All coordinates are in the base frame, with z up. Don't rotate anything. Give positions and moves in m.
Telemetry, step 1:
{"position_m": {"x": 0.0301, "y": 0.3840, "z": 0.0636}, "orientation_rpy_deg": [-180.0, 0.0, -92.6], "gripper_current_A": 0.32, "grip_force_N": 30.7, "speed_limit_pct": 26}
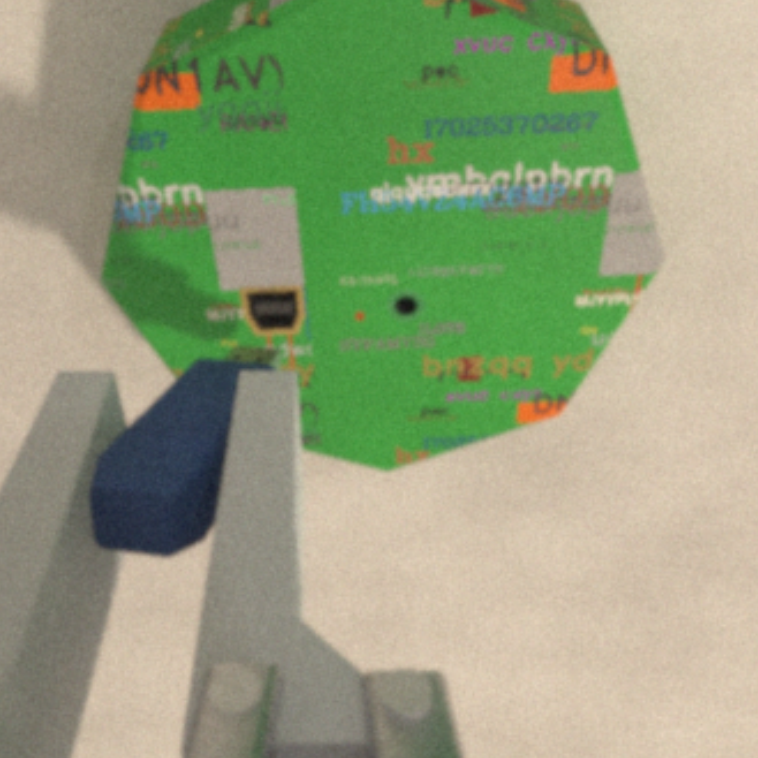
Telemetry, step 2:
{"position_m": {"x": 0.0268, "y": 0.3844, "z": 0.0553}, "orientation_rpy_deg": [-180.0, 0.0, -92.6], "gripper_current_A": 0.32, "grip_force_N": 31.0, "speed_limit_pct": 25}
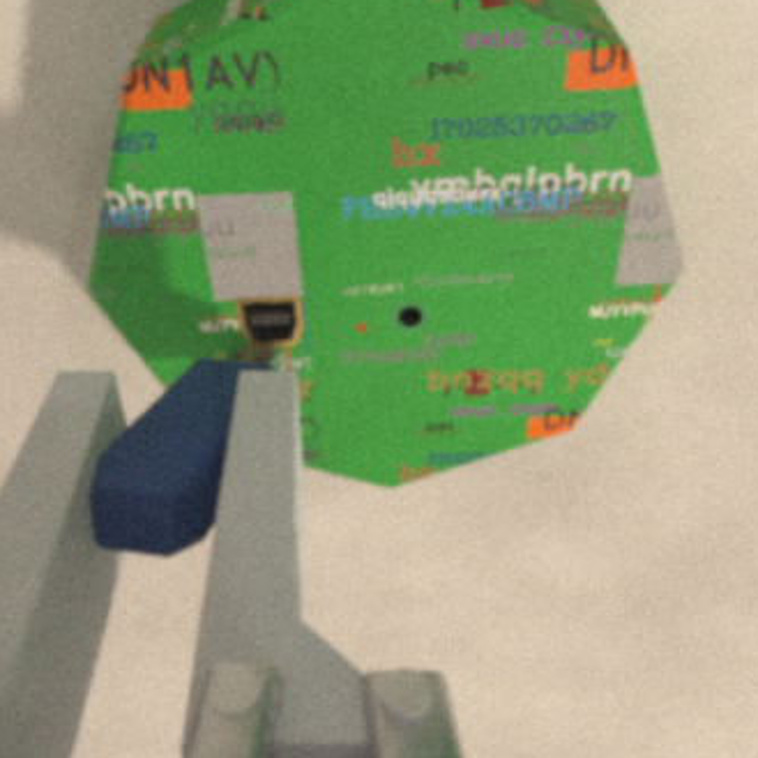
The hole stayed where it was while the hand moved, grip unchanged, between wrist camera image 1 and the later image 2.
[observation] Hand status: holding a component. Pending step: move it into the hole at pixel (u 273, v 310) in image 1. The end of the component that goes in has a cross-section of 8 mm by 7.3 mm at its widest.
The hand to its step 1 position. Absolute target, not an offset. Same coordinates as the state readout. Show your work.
Now at {"x": 0.0268, "y": 0.3844, "z": 0.0553}
Move by {"x": 0.0033, "y": -0.0004, "z": 0.0083}
x: 0.0268 + 0.0033 = 0.0301
y: 0.3844 - 0.0004 = 0.3840
z: 0.0553 + 0.0083 = 0.0636
Answer: {"x": 0.0301, "y": 0.3840, "z": 0.0636}
